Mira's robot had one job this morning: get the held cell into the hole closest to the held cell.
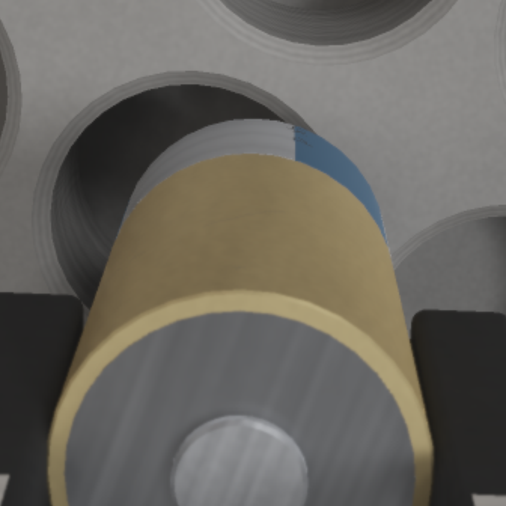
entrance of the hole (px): (189,225)
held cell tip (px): (253,246)
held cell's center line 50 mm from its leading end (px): (239,476)
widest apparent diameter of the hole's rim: 282 px
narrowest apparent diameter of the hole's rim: 269 px
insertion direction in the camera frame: [0.02, -0.22, 0.97]
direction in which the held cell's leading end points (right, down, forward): [0.03, -0.23, 0.97]
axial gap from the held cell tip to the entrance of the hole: 5 mm
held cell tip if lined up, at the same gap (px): (186,241)
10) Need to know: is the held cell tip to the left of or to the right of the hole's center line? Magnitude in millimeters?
right, 7 mm
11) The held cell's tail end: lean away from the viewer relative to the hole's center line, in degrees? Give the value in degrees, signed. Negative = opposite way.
0
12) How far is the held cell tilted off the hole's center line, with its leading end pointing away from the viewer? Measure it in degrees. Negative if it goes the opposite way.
0
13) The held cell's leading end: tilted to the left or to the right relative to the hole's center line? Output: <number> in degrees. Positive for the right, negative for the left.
0
